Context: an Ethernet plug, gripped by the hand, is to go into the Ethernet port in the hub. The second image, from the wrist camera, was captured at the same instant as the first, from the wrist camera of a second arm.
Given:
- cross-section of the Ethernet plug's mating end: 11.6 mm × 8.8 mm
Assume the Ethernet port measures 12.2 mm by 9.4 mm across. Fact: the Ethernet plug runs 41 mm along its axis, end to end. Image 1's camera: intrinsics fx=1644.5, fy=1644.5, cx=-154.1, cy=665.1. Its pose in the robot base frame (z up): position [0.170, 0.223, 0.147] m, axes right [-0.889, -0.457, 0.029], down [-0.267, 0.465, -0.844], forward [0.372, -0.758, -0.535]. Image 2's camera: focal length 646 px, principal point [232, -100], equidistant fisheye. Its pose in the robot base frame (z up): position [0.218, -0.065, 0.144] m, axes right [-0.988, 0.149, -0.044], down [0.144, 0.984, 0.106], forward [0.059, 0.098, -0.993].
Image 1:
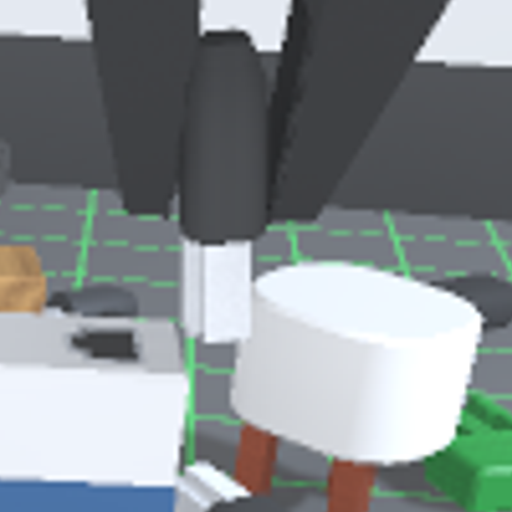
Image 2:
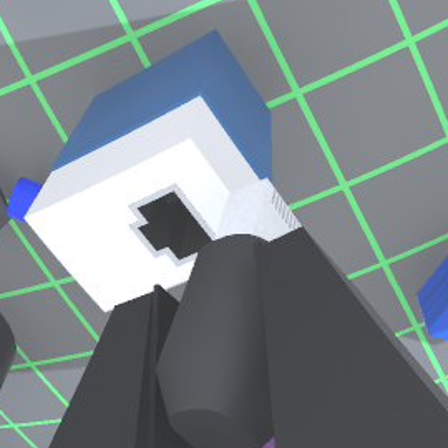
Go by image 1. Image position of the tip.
[221, 328]

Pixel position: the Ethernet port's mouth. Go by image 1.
[110, 344]

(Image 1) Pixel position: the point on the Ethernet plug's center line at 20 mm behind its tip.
[222, 193]

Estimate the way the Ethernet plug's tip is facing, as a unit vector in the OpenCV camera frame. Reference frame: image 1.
[0.11, 0.85, 0.51]

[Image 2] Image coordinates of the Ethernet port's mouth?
[176, 226]

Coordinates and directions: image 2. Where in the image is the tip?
[268, 212]

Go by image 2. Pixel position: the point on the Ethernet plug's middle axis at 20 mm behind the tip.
[247, 303]

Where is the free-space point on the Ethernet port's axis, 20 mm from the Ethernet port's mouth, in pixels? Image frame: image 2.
[158, 306]

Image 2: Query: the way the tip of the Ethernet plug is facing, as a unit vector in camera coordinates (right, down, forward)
[0.18, -0.16, 0.97]

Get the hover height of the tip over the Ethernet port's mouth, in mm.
4.2

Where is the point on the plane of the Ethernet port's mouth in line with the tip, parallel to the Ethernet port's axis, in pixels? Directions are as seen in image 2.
[268, 197]

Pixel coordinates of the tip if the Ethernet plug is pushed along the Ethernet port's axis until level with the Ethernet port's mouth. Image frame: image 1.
[217, 356]

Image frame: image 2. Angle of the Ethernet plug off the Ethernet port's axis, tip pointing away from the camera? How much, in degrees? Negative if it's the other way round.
-4

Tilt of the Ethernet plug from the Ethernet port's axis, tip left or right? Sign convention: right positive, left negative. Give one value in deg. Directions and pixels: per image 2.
7

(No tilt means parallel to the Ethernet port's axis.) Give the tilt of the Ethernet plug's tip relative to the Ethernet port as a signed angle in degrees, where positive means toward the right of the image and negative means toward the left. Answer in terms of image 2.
+7°

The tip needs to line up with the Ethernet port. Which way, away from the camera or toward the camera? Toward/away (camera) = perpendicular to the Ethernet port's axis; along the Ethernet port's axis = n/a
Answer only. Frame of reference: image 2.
away

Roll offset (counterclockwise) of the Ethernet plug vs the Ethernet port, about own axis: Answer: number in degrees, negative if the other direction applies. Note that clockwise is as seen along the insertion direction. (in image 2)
0
